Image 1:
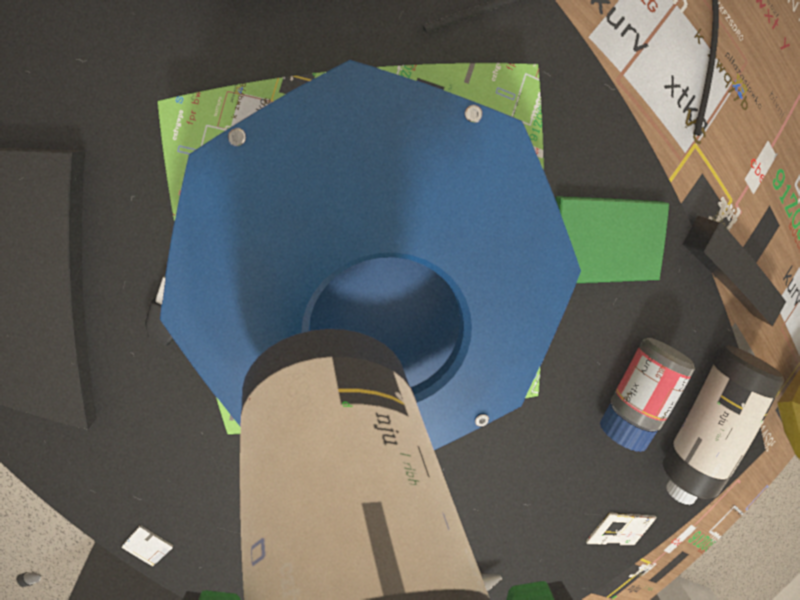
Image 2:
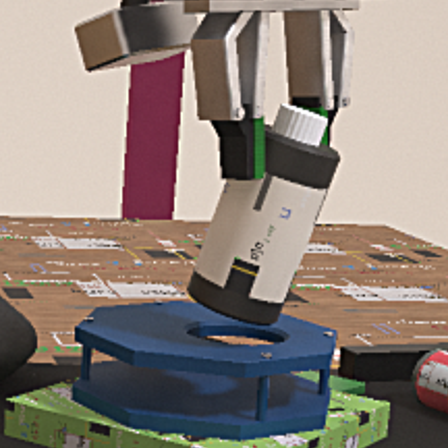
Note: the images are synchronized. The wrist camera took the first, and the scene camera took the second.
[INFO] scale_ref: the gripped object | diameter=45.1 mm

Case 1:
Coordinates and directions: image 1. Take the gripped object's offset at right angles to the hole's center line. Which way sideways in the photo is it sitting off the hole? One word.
left

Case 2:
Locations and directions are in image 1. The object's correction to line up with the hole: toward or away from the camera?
Toward

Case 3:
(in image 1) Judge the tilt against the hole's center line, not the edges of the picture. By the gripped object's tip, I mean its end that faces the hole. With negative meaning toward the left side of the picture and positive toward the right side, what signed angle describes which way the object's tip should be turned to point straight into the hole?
+7°

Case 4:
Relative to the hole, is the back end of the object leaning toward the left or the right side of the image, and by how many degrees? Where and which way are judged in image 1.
Toward the right side, 7 degrees

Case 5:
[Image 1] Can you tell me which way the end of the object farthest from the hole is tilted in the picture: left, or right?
Right

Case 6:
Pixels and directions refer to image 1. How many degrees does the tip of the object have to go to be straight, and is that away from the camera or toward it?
14°, away from the camera
